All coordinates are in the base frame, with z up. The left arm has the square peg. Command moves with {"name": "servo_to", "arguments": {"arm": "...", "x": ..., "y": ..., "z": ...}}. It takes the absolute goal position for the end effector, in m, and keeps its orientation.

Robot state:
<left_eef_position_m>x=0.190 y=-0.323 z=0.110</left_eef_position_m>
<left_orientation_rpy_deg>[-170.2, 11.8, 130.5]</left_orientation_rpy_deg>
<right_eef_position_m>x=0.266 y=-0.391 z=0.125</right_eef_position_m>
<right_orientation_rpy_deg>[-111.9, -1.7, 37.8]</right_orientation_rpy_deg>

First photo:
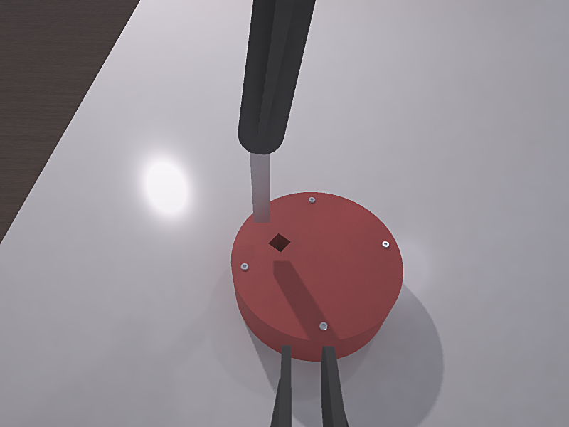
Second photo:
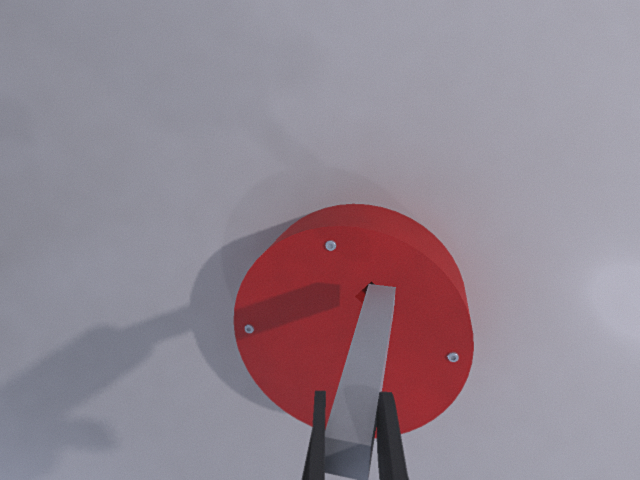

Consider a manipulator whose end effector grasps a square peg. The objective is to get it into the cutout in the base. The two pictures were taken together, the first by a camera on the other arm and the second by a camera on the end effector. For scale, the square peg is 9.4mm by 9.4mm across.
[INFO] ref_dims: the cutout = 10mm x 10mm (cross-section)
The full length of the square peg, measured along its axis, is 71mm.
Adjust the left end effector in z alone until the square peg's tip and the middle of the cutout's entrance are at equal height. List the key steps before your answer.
Now at x=0.190 y=-0.323 z=0.110
Move by x=0.000 y=0.000 z=-0.020
x: 0.190 + 0.000 = 0.190
y: -0.323 + 0.000 = -0.323
z: 0.110 - 0.020 = 0.090
Answer: {"name": "servo_to", "arguments": {"arm": "left", "x": 0.190, "y": -0.323, "z": 0.090}}
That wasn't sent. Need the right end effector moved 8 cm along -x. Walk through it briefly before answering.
Now at x=0.266 y=-0.391 z=0.125
Move by x=-0.080 y=0.000 z=0.000
x: 0.266 - 0.080 = 0.186
y: -0.391 + 0.000 = -0.391
z: 0.125 + 0.000 = 0.125
Answer: {"name": "servo_to", "arguments": {"arm": "right", "x": 0.186, "y": -0.391, "z": 0.125}}
